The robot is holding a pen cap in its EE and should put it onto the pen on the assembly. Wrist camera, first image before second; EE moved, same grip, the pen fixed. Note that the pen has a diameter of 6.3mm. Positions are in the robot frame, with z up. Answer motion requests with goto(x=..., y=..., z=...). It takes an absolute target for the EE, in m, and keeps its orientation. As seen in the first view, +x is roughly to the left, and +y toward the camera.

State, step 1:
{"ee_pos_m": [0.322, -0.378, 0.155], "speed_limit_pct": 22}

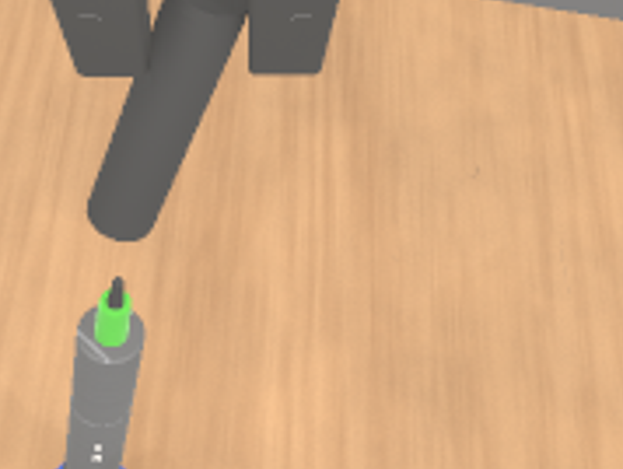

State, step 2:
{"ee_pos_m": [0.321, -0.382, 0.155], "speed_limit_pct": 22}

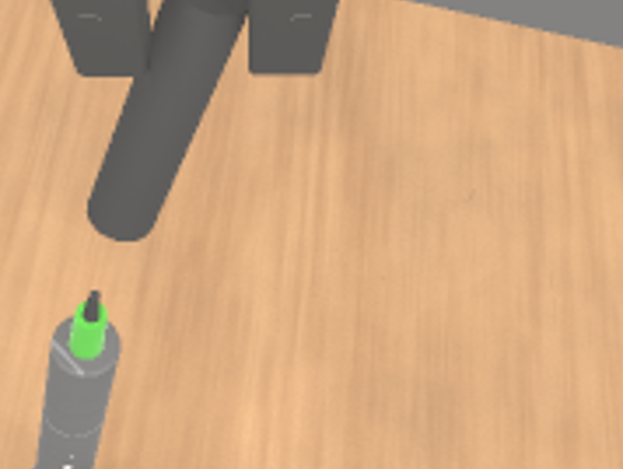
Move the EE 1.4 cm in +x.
goto(x=0.335, y=-0.382, z=0.155)
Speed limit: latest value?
22%
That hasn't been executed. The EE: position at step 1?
[0.322, -0.378, 0.155]
